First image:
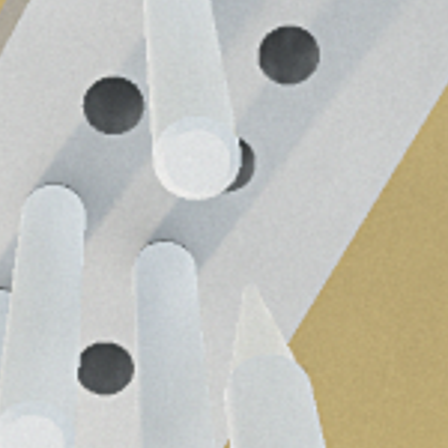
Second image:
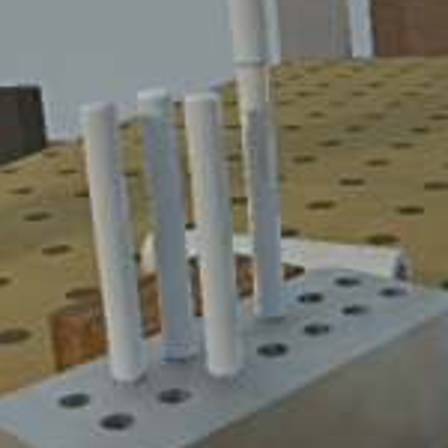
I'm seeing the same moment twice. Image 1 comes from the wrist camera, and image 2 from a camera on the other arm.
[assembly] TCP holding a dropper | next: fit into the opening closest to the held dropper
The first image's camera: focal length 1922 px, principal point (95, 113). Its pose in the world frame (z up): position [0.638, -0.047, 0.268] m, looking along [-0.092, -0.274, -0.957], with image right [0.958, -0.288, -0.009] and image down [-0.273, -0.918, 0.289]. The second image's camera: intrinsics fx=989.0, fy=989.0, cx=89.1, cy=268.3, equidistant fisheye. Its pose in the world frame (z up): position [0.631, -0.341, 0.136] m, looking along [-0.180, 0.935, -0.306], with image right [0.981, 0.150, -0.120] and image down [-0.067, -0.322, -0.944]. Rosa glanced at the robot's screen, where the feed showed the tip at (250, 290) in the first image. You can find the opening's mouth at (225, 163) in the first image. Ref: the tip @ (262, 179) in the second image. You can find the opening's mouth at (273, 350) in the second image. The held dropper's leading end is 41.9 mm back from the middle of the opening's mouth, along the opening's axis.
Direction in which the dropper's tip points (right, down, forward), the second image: [0.11, 0.95, 0.28]
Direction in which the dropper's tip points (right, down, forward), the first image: [0.02, -0.26, 0.97]
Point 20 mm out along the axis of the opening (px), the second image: (268, 271)

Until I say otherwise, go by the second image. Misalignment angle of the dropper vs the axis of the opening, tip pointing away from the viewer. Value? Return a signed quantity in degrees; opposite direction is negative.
-2

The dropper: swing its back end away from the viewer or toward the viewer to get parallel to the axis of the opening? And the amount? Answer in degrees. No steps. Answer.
Toward, 2°
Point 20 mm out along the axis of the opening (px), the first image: (235, 218)
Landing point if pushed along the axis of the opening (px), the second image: (273, 350)

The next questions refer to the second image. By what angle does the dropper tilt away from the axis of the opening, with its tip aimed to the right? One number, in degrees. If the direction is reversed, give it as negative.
0
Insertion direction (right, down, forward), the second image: [0.12, 0.94, 0.31]
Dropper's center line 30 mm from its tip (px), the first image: (270, 409)
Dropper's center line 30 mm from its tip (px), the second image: (251, 47)
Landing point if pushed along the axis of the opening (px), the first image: (227, 163)
